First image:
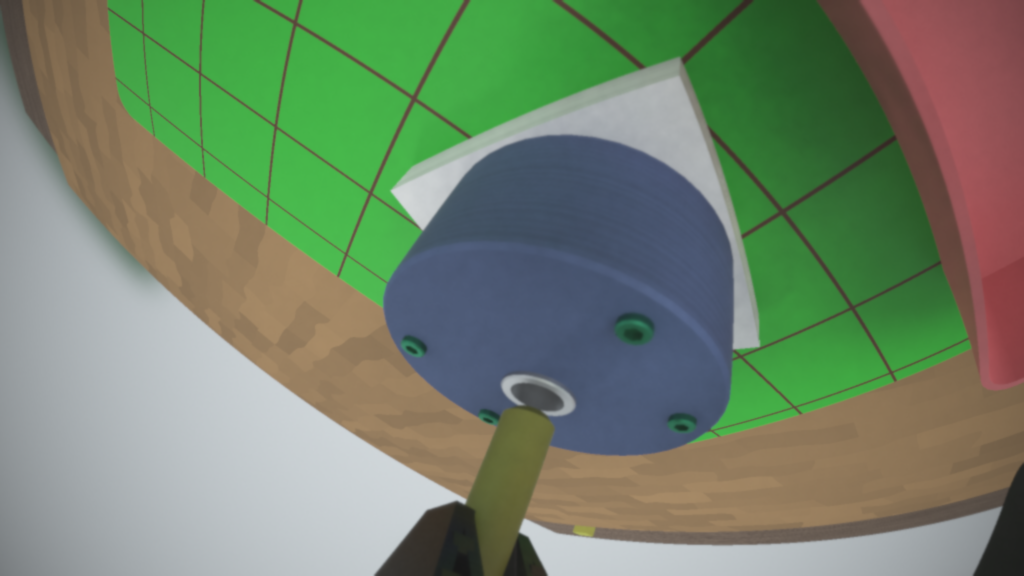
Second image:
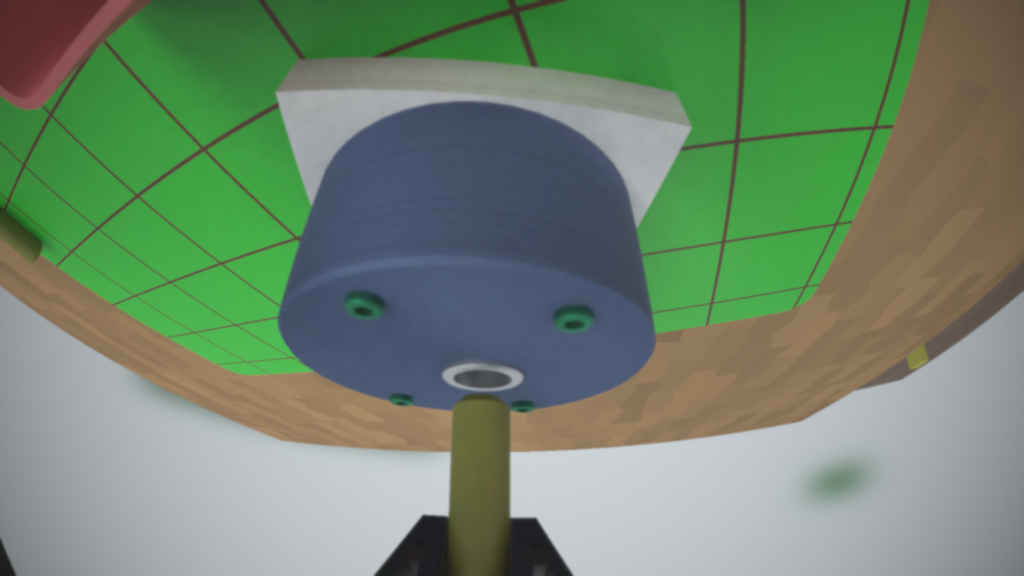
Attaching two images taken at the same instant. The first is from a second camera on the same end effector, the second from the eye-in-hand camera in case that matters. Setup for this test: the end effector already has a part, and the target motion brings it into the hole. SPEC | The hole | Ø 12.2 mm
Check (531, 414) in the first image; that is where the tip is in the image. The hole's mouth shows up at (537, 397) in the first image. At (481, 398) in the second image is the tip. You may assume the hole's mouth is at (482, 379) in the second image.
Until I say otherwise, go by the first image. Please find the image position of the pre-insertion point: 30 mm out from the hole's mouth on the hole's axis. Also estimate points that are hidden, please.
(487, 528)

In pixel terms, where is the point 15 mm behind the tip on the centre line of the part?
(507, 478)

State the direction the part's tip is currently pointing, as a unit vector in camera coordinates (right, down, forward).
[0.33, -0.72, 0.60]

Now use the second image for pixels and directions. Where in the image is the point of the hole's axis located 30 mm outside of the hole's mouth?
(479, 526)

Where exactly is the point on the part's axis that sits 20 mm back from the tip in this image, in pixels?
(479, 496)

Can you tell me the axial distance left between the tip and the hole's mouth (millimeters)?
4.1

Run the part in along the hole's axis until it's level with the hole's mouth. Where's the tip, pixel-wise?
(482, 379)

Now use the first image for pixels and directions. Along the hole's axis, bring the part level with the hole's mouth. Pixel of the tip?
(537, 397)

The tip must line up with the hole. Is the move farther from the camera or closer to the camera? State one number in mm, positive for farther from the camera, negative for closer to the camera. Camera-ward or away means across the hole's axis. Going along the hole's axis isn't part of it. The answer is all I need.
+0.1
